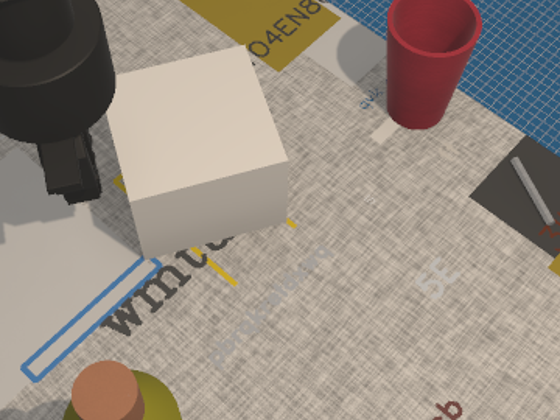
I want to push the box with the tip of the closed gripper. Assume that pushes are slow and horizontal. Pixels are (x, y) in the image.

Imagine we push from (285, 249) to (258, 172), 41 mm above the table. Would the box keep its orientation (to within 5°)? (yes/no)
no
